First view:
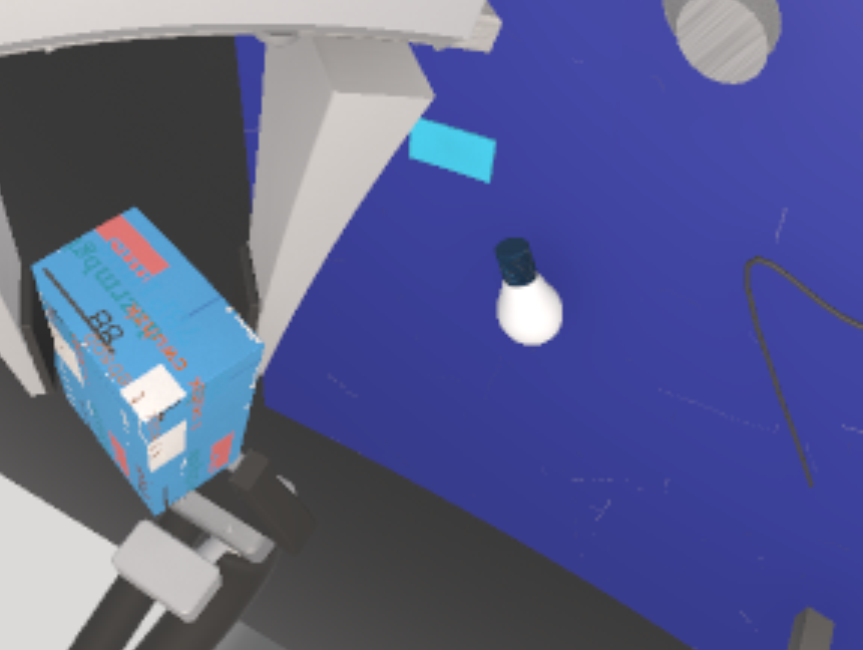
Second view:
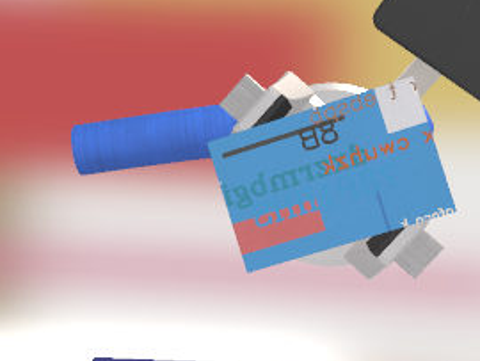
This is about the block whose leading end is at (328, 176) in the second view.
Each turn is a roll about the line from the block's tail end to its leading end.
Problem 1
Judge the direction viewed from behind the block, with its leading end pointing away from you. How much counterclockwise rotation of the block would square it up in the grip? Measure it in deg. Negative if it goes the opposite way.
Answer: -31

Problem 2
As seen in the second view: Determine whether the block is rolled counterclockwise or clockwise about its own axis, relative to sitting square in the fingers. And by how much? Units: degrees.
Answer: 31° clockwise

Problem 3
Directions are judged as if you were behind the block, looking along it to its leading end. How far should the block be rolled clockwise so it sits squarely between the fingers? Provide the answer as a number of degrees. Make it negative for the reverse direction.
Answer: 31

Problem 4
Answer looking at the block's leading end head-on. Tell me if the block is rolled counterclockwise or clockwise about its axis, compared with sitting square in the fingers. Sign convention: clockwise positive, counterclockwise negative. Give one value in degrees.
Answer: 31
